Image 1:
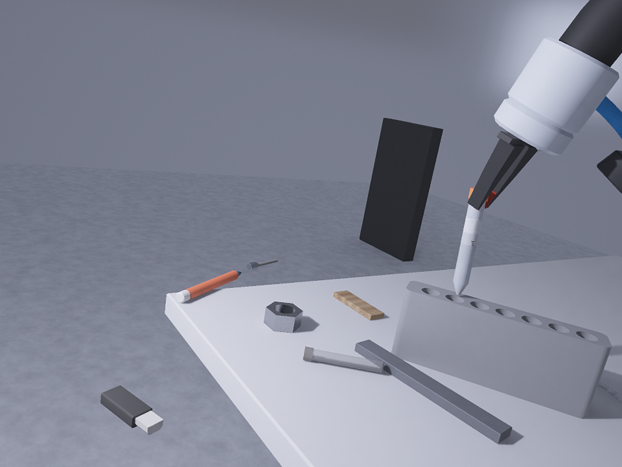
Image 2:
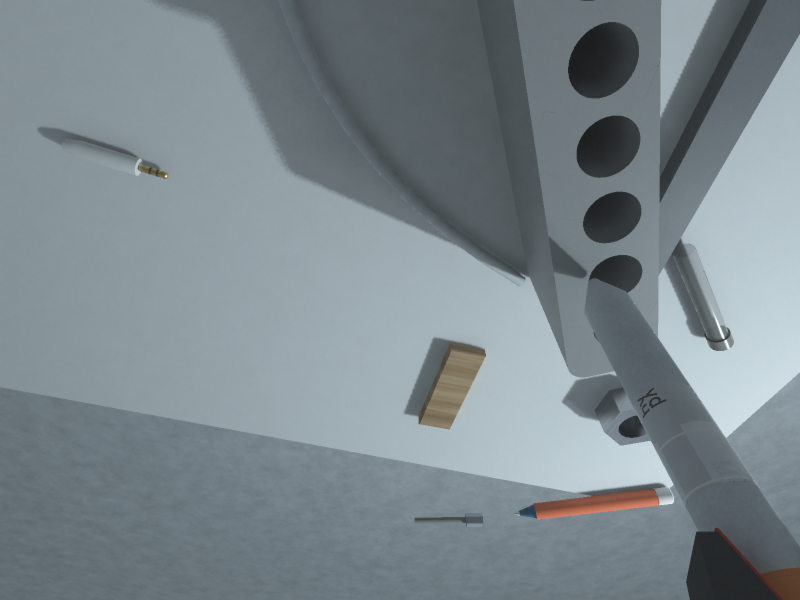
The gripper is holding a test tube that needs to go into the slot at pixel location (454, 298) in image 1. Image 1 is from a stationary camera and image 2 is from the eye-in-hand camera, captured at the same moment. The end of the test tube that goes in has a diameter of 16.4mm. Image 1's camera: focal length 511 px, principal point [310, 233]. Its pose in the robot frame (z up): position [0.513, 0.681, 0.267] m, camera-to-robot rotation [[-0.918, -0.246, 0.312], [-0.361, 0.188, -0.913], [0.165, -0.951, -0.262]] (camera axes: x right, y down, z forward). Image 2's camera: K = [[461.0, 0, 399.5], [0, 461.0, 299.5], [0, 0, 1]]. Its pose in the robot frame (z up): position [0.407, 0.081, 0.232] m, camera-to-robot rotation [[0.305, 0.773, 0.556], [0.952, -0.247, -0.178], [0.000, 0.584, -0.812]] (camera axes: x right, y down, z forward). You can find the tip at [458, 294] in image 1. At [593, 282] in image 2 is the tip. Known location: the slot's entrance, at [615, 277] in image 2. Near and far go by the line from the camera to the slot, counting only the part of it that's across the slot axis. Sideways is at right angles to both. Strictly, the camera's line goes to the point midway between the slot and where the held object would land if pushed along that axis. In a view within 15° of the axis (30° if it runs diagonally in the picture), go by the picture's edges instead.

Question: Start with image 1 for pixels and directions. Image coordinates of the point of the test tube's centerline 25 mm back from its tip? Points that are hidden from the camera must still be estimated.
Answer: [462, 273]
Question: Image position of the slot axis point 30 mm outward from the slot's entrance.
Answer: [461, 272]
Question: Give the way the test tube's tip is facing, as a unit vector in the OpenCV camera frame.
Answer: [-0.12, 0.96, 0.25]
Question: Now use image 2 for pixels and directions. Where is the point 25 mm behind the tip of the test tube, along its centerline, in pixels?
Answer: [618, 325]
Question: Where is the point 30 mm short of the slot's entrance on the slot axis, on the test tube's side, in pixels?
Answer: [649, 325]
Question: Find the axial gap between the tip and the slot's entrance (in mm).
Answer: 3
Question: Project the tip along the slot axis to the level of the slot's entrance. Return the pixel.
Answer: [591, 279]
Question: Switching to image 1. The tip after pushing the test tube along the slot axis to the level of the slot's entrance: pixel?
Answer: [457, 296]
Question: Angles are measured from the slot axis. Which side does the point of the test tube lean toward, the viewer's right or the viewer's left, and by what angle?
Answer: The viewer's right, 3°
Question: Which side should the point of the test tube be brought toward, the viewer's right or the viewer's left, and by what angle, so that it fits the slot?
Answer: The viewer's left, 3°
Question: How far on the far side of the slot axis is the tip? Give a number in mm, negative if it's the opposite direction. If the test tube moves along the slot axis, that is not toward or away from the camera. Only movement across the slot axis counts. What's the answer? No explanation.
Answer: 9
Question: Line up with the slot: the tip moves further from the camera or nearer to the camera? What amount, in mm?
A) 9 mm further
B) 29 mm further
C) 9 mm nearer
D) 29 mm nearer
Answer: C
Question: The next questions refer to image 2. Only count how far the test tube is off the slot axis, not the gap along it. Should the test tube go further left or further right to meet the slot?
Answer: right
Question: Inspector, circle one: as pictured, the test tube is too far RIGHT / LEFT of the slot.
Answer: Left
